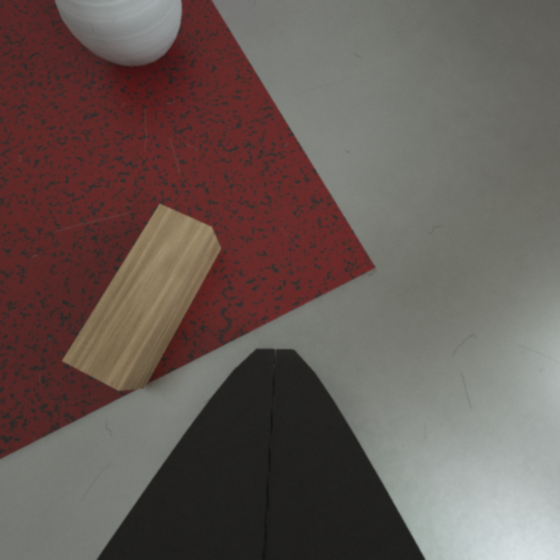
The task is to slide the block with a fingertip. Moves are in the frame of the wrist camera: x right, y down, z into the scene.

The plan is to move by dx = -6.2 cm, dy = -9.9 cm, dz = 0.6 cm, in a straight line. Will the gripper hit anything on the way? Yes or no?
Yes
